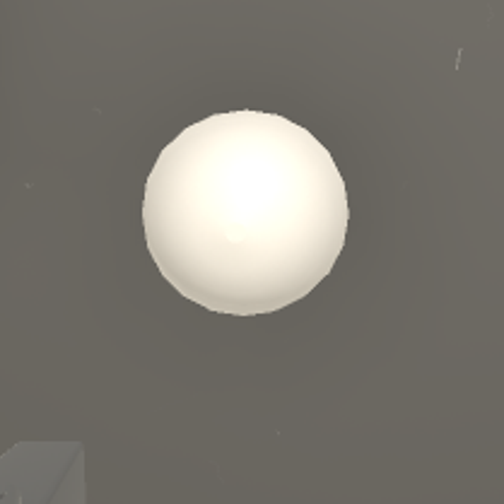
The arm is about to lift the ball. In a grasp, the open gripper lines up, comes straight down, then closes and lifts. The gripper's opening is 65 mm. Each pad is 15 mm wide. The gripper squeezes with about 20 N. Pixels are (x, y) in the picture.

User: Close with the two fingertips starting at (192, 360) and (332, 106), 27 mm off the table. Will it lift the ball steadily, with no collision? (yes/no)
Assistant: yes
